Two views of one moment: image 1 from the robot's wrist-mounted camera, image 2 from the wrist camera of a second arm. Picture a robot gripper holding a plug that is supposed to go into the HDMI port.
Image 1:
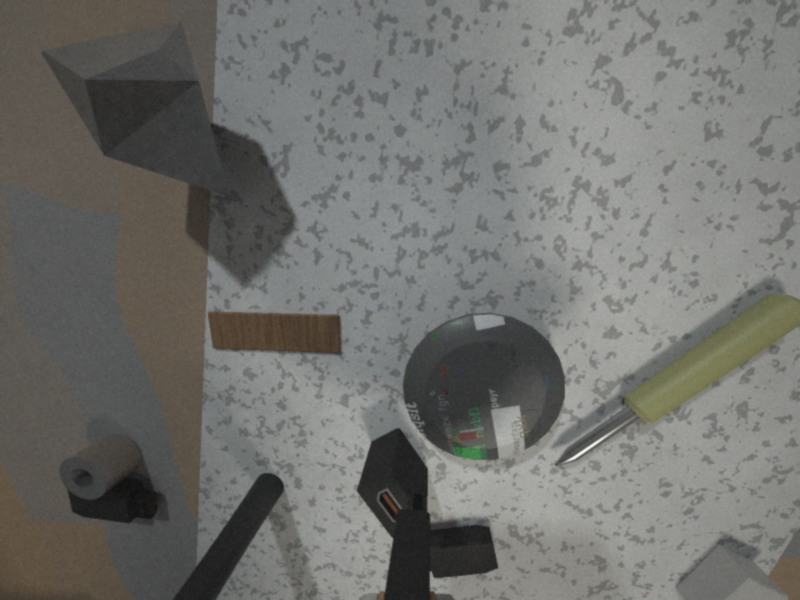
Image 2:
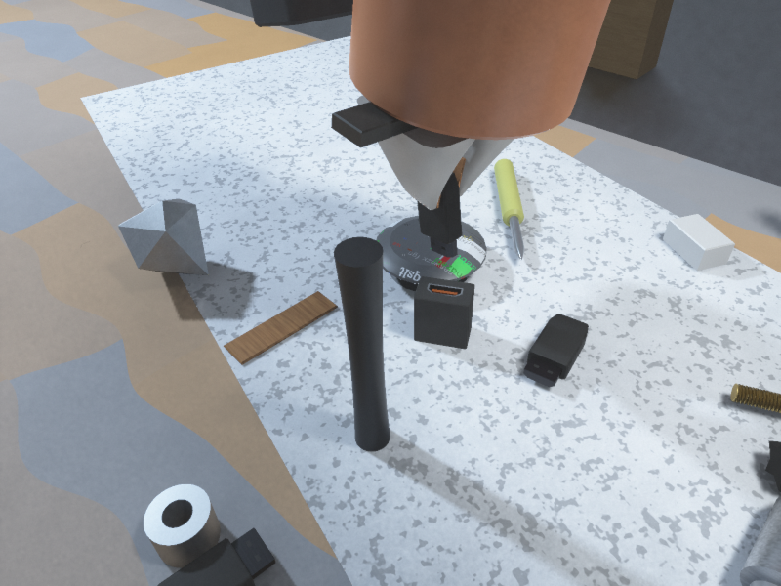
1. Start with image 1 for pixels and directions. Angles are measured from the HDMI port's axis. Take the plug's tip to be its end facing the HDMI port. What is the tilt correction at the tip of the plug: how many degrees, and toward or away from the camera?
8° toward the camera
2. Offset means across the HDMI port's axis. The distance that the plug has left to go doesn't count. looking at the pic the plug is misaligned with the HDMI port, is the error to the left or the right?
to the right
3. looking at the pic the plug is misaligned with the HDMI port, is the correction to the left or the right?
to the left
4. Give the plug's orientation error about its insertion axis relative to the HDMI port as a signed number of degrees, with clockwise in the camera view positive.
33°
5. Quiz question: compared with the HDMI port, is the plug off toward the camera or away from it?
Toward it
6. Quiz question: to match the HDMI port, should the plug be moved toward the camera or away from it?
Away from it
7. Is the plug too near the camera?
Yes
